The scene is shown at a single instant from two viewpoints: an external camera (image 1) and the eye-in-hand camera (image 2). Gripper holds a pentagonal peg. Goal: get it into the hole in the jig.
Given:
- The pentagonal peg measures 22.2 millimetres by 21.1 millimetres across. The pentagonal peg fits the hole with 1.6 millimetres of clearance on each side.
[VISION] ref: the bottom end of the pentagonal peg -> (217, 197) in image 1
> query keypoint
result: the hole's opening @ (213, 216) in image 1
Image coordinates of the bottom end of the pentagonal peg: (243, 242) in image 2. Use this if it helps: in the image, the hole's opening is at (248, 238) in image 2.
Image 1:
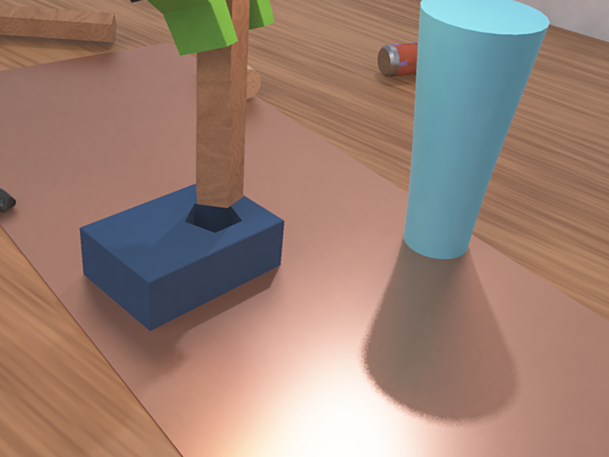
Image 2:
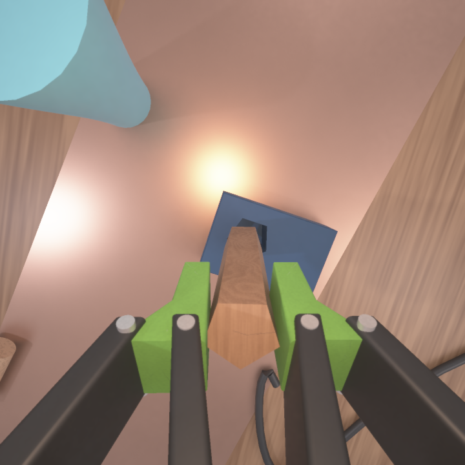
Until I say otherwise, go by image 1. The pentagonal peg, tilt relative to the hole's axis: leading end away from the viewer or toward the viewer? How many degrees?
toward, 5°
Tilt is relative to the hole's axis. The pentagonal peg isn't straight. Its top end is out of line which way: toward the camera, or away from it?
away
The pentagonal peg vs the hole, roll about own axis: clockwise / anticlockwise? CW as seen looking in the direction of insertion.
anticlockwise
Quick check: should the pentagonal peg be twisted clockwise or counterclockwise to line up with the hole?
clockwise
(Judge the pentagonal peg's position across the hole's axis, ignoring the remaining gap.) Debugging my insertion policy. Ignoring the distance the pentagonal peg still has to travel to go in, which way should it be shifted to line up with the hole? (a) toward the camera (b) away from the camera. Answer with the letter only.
a
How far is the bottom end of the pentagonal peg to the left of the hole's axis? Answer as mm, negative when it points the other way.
-1.8
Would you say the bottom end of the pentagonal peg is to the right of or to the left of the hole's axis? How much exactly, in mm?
right, 1.8 mm
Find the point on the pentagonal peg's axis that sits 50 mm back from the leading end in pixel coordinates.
(219, 91)
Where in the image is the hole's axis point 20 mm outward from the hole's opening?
(214, 178)
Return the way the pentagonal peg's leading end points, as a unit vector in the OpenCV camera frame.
[-0.07, 0.88, 0.47]
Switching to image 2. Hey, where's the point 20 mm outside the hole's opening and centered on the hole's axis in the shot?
(252, 246)
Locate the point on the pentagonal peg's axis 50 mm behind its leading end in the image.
(242, 273)
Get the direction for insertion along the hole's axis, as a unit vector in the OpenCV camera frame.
[-0.04, -0.18, 0.98]
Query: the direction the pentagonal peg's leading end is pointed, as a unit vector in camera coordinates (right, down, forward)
[0.04, -0.24, 0.97]
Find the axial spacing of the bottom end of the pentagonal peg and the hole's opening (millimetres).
8.0 mm
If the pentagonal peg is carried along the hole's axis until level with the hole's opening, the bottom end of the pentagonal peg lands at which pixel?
(242, 239)
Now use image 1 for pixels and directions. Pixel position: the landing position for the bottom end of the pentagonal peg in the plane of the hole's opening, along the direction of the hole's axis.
(217, 212)
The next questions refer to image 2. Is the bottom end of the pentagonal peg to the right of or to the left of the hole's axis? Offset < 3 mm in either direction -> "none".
left
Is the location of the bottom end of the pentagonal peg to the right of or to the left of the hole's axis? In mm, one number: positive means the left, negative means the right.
4.1
